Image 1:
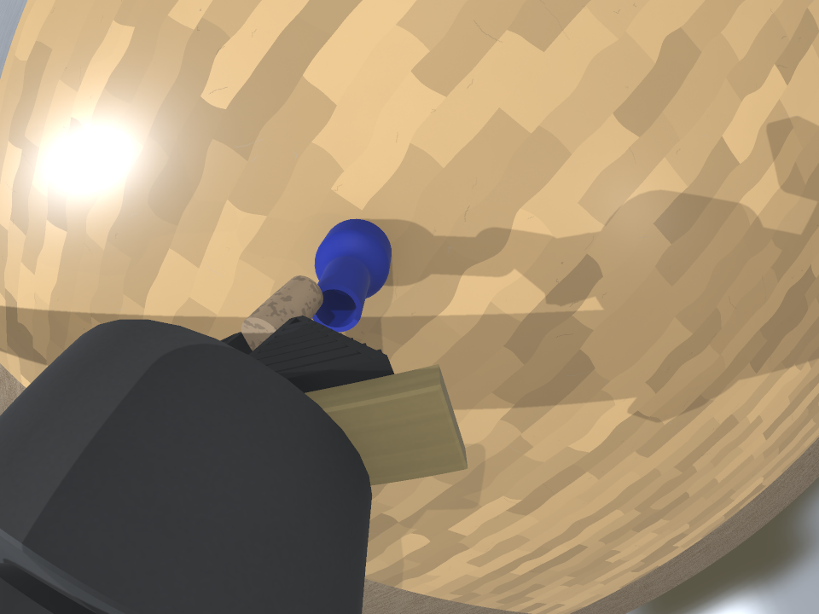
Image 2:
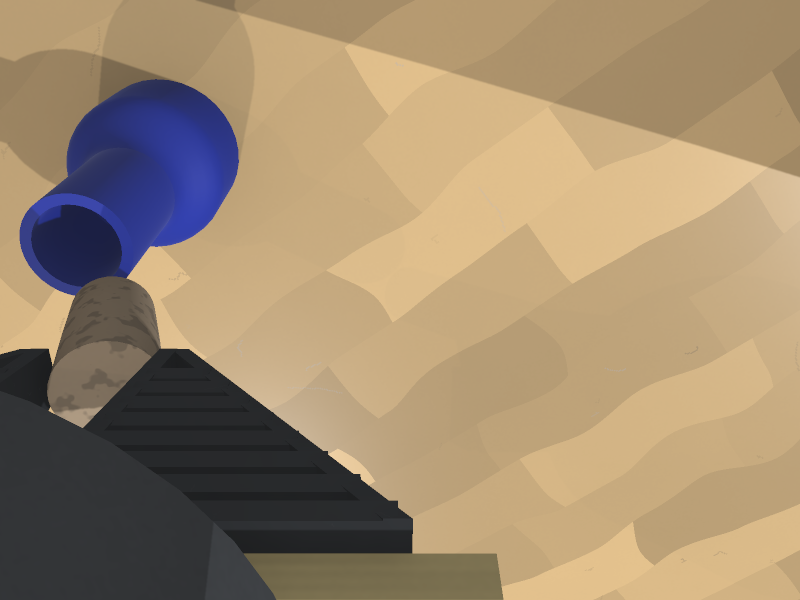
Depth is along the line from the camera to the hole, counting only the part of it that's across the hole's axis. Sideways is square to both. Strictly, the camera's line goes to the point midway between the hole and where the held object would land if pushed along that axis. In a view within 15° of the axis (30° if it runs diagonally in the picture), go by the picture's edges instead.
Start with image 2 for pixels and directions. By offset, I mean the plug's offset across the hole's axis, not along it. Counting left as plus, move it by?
11 mm
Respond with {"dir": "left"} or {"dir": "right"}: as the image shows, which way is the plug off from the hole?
{"dir": "right"}
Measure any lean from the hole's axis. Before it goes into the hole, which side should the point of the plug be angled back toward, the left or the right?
It should be angled back toward the right.
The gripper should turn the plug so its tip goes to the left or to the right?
So the tip goes to the right.
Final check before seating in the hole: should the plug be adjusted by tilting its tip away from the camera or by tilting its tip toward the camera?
It should be adjusted by tilting its tip 13° toward the camera.
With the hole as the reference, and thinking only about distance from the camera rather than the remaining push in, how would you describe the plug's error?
Further from the camera than the target
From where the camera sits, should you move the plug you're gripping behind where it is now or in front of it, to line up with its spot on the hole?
In front
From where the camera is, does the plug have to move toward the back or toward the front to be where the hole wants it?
front
